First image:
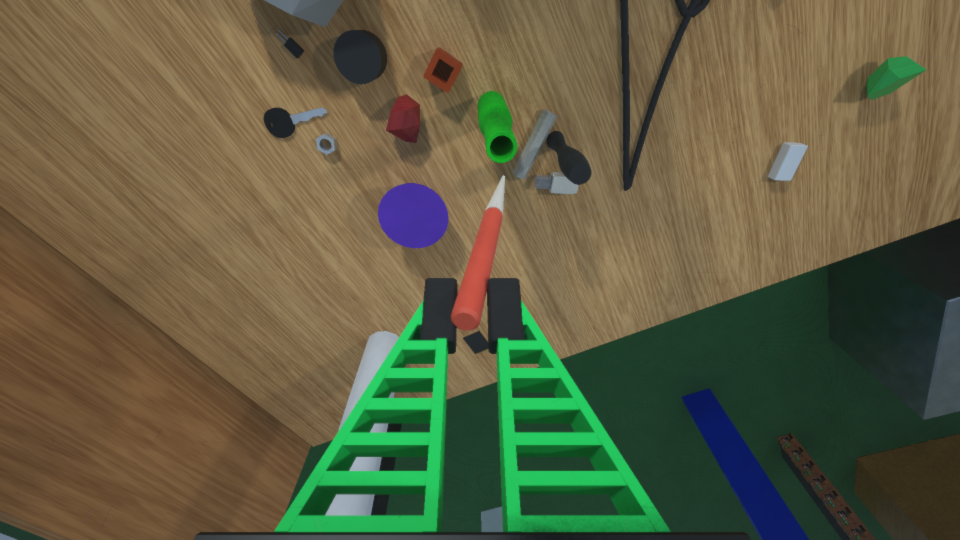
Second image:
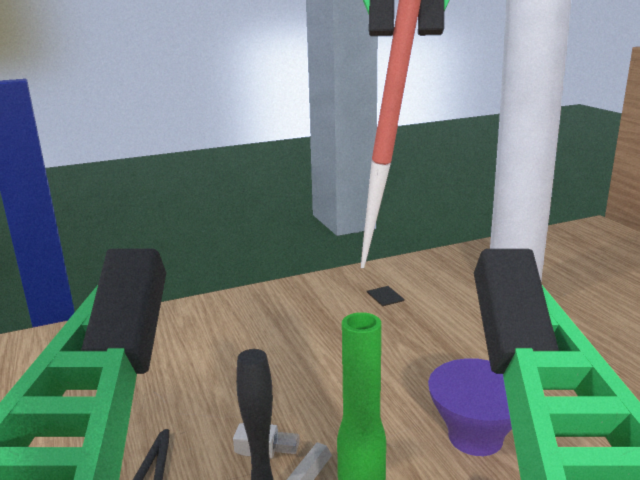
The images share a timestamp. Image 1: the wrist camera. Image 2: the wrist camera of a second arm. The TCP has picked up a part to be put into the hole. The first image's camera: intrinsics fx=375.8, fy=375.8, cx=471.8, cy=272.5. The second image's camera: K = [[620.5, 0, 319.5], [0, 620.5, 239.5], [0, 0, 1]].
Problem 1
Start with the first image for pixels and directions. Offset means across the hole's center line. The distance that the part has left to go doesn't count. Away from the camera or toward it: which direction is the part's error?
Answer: Away from the camera.
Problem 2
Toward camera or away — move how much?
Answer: 9.4 mm toward the camera.
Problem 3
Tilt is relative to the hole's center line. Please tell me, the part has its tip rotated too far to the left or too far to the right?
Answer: Too far to the right.
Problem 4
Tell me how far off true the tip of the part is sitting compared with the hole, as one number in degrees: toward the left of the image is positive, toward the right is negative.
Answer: -8.7°
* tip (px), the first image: (503, 177)
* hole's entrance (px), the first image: (501, 147)
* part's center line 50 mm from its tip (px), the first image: (493, 214)
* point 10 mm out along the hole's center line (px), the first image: (502, 152)
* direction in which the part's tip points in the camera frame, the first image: [0.16, -0.54, 0.83]
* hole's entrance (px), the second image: (361, 321)
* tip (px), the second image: (362, 267)
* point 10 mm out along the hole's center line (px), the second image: (361, 302)
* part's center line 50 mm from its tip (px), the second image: (380, 163)
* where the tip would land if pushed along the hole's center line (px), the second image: (362, 311)
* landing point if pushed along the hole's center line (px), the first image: (500, 164)
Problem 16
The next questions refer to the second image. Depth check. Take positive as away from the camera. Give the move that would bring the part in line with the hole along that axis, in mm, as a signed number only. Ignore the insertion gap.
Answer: -9.7
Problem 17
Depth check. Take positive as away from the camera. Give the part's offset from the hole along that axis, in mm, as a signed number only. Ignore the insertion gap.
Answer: +9.7
